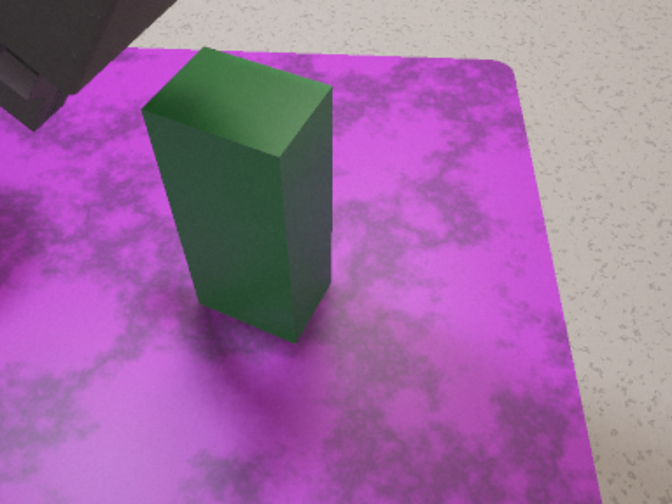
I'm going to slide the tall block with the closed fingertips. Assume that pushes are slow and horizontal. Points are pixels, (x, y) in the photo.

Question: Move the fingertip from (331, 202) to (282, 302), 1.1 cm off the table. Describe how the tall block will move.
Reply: It slides, and turns clockwise by about 65° (seen from above).
